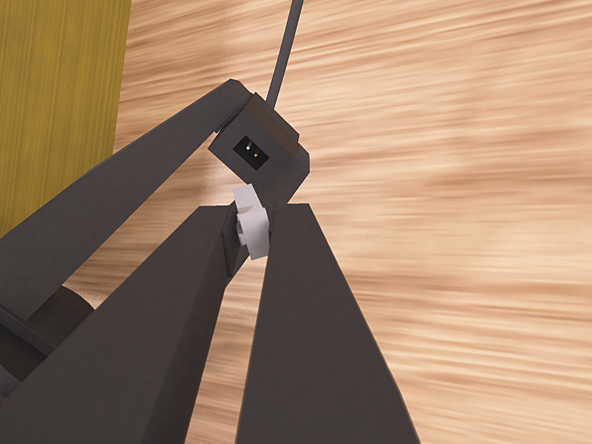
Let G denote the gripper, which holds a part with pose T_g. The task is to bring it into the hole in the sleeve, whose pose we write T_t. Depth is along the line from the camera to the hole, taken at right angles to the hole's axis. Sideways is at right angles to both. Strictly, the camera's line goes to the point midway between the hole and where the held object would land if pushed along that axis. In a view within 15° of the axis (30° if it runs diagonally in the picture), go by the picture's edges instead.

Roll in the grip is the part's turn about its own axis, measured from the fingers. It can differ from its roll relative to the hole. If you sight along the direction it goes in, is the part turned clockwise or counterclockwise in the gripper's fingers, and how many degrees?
Counterclockwise, 11 degrees
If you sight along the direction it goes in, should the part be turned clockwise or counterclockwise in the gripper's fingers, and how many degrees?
Clockwise, 11 degrees
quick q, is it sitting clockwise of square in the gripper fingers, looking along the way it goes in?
no
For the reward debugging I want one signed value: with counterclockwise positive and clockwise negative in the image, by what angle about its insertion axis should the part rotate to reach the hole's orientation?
33°
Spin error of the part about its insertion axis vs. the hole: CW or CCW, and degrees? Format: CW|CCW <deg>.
CW 33
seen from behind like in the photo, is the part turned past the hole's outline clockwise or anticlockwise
clockwise
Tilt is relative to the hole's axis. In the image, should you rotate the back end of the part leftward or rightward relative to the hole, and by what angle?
Leftward, 10°
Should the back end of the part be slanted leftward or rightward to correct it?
It should be slanted leftward.
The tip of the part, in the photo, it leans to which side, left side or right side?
left
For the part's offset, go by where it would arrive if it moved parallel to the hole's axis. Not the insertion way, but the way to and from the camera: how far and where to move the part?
9.9 mm closer to the camera
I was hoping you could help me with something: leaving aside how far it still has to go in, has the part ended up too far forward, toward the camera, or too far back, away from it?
back
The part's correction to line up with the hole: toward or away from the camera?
Toward
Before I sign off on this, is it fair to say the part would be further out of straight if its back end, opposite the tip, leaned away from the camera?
No
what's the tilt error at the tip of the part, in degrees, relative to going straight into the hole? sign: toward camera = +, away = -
-14°
